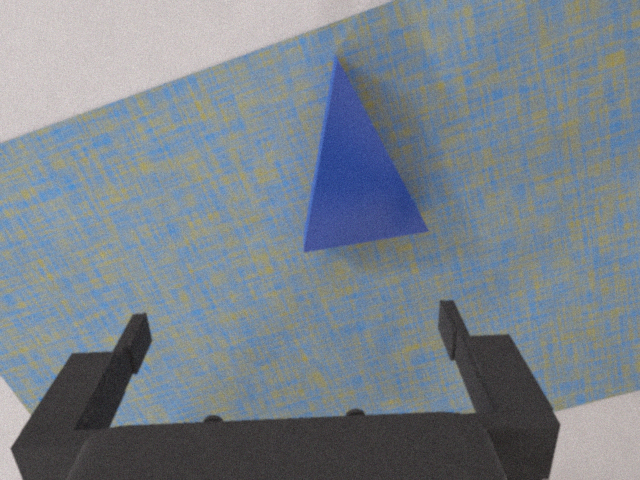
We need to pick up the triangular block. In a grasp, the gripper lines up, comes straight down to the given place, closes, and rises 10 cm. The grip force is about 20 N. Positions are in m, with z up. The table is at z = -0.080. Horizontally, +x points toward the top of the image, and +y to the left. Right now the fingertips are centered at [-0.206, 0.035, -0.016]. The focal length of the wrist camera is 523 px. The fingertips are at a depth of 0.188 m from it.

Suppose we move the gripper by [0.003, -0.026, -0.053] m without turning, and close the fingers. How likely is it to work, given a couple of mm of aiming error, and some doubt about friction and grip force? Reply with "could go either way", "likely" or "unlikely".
could go either way
